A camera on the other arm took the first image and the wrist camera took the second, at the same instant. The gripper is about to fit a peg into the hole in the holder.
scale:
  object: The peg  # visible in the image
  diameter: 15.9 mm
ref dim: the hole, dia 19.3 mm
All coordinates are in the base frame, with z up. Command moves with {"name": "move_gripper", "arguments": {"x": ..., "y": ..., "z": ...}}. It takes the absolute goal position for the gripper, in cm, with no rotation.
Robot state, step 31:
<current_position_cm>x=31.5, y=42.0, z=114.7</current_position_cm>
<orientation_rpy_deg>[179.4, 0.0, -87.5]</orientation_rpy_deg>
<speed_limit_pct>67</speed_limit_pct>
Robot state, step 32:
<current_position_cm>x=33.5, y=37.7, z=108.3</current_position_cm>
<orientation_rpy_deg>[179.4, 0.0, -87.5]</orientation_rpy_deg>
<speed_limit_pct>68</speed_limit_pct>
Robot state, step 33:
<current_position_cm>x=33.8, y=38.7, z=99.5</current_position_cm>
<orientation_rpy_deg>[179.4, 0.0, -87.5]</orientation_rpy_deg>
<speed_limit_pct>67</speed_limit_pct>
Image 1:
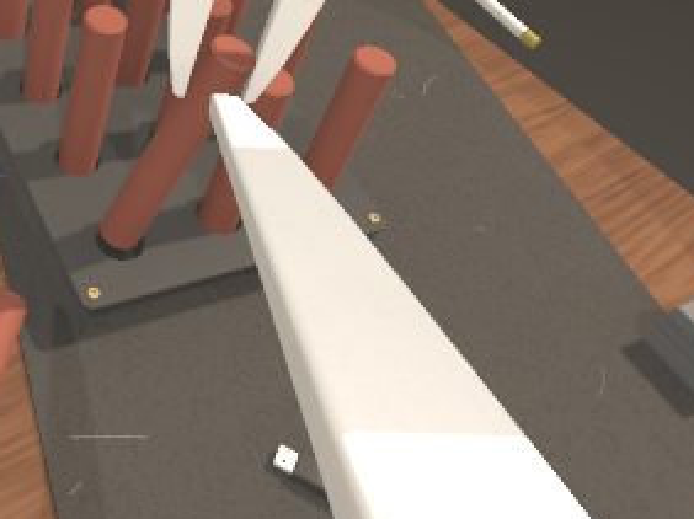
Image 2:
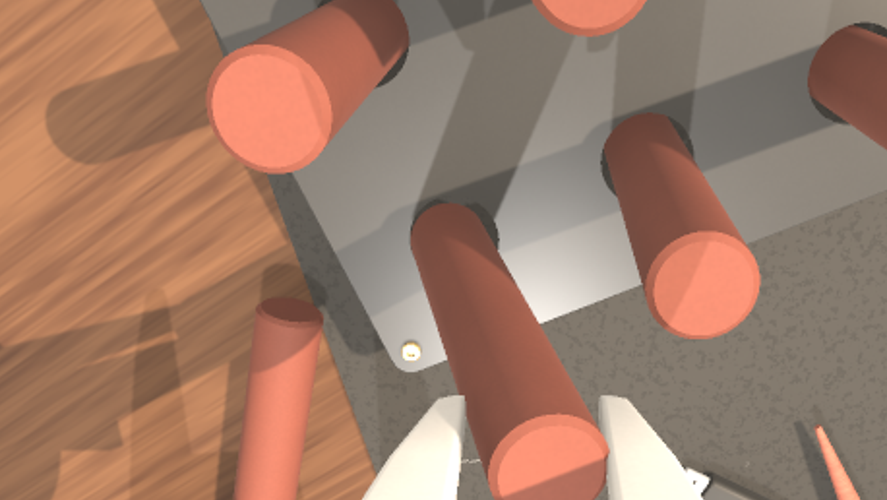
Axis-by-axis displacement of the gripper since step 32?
x=0.3, y=1.0, z=-8.8
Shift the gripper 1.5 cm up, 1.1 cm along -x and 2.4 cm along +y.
{"name": "move_gripper", "arguments": {"x": 32.7, "y": 41.1, "z": 101.0}}
